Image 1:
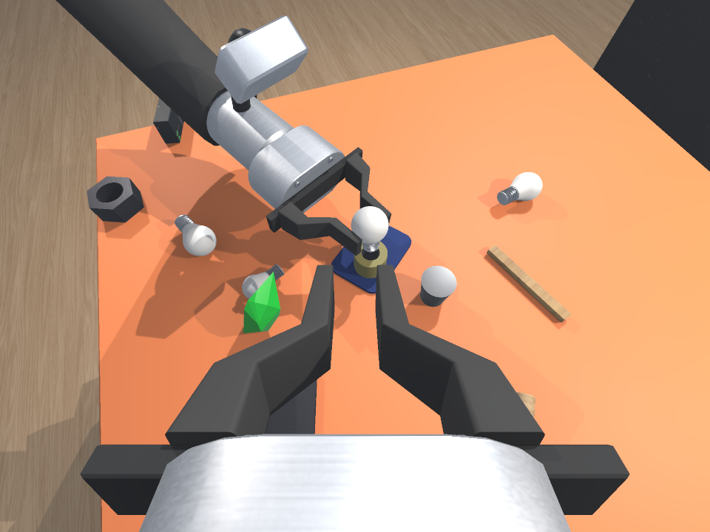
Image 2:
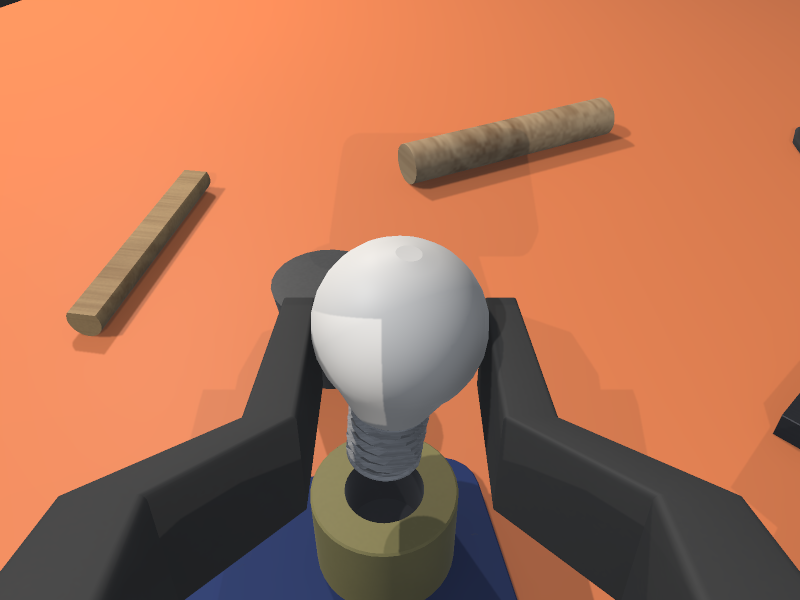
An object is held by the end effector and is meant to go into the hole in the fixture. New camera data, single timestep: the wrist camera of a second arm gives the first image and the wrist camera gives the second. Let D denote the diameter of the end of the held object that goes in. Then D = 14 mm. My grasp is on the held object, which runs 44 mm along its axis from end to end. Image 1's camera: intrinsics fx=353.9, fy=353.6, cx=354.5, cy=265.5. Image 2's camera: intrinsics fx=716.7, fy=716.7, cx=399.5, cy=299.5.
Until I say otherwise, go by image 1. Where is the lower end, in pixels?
[370, 245]
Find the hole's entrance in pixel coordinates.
[370, 252]
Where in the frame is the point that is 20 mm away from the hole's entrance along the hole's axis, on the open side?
[371, 239]
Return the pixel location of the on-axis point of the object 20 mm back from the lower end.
[370, 232]
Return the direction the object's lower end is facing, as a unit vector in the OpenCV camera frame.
[0.07, 0.42, 0.90]
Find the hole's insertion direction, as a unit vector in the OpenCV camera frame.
[0.00, 0.48, 0.88]
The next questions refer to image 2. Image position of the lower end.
[383, 451]
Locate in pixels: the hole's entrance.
[384, 488]
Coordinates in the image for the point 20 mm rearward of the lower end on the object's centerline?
[393, 373]
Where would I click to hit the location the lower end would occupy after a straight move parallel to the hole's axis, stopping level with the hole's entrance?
[384, 489]
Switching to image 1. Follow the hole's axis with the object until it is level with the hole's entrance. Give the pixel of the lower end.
[370, 252]
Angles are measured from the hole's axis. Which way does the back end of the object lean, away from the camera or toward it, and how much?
Toward the camera, 4 degrees.
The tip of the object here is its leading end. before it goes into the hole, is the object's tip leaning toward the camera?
no
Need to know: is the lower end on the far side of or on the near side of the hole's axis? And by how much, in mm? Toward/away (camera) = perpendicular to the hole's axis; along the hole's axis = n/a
0.2 mm to the far side
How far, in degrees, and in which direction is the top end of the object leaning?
3° to the left
